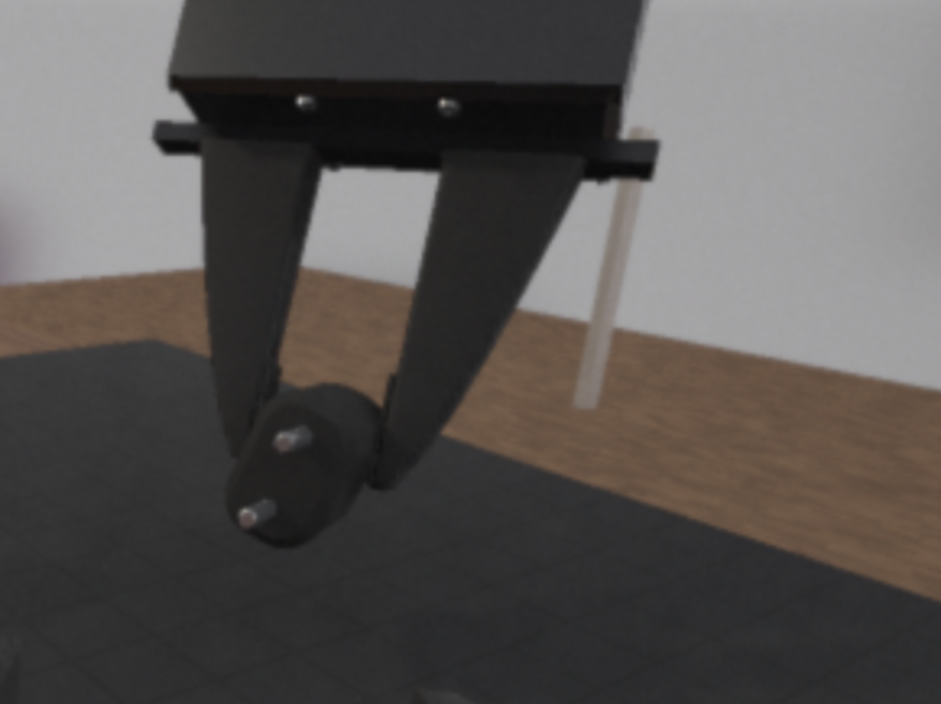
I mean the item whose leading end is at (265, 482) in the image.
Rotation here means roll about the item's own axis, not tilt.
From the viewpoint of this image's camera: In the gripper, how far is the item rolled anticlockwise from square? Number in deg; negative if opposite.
-18

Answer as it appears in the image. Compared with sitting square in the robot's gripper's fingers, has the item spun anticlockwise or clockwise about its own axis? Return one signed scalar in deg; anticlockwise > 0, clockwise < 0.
-18
